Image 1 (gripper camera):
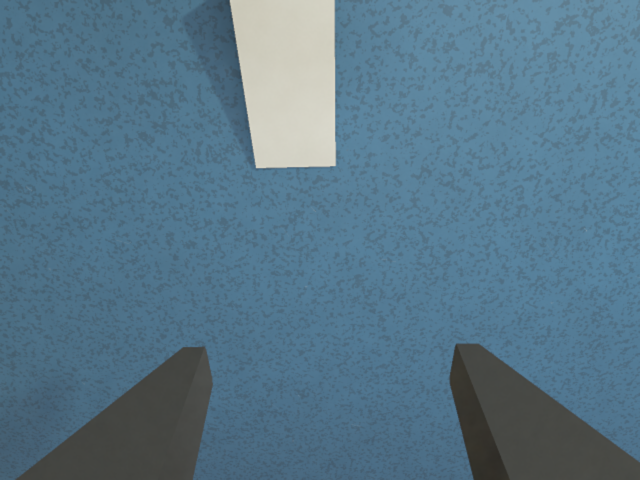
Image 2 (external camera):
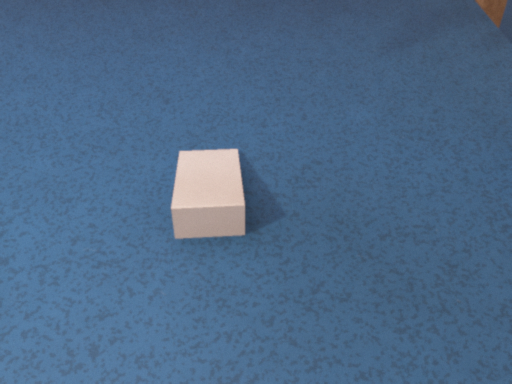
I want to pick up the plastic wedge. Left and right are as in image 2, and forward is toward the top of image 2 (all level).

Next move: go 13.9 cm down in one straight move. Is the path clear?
Yes
